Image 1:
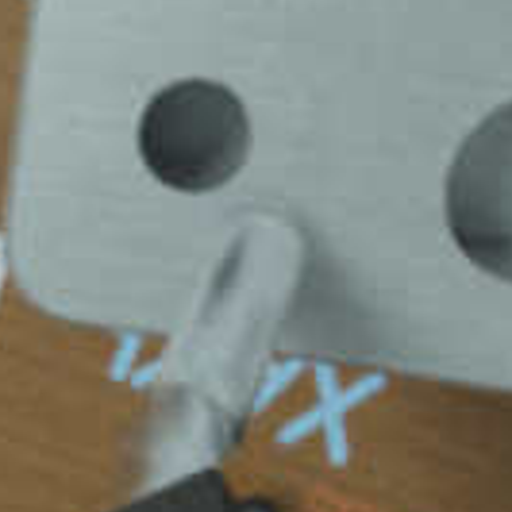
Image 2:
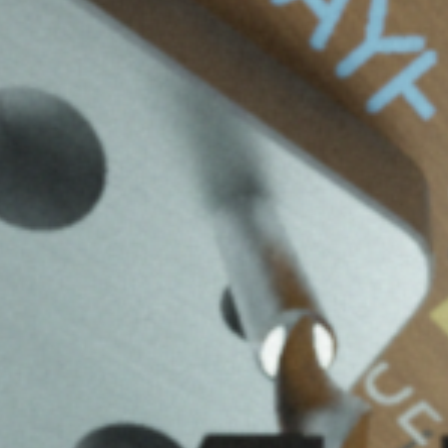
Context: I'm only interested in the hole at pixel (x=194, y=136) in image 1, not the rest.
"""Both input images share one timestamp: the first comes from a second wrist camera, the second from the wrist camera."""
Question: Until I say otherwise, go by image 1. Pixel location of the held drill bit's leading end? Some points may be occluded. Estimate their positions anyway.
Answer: (263, 252)

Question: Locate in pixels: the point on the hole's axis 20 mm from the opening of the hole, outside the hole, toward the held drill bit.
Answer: (200, 175)

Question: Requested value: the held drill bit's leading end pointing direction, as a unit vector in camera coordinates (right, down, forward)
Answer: [0.26, -0.49, 0.83]

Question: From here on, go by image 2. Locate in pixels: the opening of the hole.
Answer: (261, 308)

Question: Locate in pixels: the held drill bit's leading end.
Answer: (245, 224)

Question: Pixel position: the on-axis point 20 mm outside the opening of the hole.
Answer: (244, 379)

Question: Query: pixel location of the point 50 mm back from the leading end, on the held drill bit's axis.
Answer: (319, 407)

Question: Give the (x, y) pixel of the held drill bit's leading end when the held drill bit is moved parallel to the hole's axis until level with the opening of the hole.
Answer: (247, 218)

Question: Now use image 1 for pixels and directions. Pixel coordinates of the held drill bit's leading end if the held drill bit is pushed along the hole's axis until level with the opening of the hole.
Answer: (261, 247)

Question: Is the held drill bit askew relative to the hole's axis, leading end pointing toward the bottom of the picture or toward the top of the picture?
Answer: Up

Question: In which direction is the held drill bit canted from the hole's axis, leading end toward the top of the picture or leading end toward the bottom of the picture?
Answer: Up

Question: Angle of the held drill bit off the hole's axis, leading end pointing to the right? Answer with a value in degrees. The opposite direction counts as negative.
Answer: 13

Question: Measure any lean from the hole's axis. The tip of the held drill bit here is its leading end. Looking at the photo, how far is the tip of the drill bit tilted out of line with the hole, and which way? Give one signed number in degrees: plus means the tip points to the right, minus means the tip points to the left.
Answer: 13°

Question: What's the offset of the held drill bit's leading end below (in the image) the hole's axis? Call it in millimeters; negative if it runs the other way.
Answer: 11.7

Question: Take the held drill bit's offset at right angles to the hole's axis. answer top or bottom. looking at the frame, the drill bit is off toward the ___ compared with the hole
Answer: bottom
